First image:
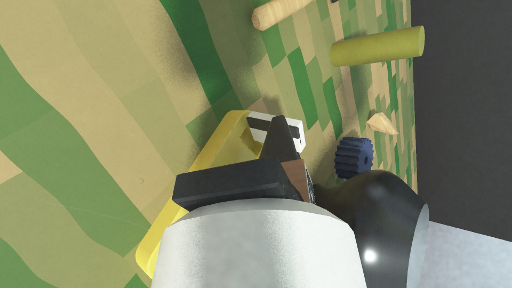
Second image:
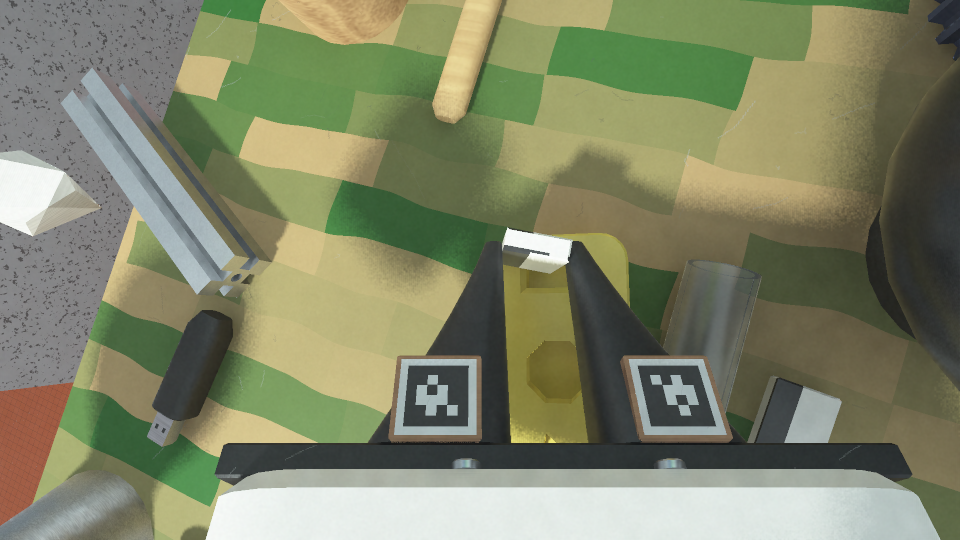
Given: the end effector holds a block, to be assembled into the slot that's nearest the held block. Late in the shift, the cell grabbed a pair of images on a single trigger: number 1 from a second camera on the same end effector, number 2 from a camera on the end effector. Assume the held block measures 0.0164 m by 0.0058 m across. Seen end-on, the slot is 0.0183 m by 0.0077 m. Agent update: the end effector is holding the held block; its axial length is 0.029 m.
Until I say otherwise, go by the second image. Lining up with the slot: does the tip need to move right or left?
Right
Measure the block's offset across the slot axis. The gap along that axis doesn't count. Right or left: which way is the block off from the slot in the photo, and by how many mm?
Left, 9 mm
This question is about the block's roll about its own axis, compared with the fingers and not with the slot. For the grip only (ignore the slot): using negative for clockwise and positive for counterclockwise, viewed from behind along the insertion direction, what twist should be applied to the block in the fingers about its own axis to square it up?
11°
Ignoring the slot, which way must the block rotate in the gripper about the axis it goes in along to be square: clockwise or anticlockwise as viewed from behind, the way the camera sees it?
anticlockwise
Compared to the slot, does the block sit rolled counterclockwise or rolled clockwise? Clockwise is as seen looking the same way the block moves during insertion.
Clockwise
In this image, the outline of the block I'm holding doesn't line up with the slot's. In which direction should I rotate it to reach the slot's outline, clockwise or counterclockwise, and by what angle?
Counterclockwise, 11°.
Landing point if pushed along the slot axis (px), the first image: (249, 125)
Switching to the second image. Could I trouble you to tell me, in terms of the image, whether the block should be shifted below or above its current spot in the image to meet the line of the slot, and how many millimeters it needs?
Below, 5 mm
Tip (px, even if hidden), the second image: (525, 259)
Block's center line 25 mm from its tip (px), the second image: (536, 247)
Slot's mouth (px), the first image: (254, 142)
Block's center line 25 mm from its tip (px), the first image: (293, 135)
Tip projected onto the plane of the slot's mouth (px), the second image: (526, 260)
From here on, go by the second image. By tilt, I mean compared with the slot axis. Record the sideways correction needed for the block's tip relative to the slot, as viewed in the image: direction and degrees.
Right, 13°
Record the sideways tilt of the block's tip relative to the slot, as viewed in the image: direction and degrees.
Left, 13°
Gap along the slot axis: 2 mm
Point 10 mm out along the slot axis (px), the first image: (267, 144)
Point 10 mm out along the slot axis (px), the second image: (553, 271)
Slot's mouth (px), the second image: (555, 274)
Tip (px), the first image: (252, 126)
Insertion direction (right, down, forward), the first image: [-0.72, -0.10, 0.69]
